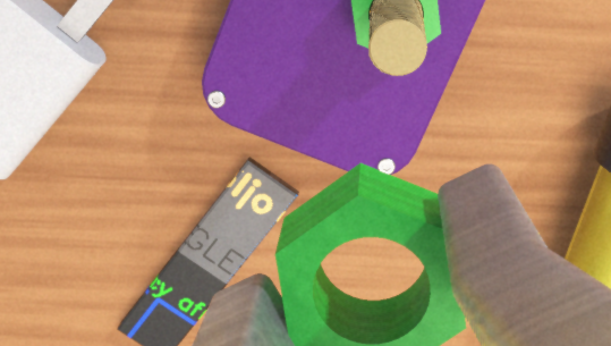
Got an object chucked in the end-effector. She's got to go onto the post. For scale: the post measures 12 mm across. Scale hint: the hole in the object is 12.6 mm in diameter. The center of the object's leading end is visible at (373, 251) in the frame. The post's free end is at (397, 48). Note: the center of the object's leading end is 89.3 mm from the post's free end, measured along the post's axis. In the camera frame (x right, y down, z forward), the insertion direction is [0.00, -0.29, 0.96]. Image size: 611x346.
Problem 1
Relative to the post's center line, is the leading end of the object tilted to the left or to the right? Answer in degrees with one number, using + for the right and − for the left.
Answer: 0
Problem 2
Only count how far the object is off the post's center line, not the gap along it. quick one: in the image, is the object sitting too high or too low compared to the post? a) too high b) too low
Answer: b
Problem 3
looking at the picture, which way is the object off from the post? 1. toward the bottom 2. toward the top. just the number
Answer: 1
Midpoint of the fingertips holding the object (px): (378, 282)
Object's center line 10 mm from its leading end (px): (371, 290)
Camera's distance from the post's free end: 20.6 cm
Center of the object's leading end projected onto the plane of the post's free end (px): (377, 55)
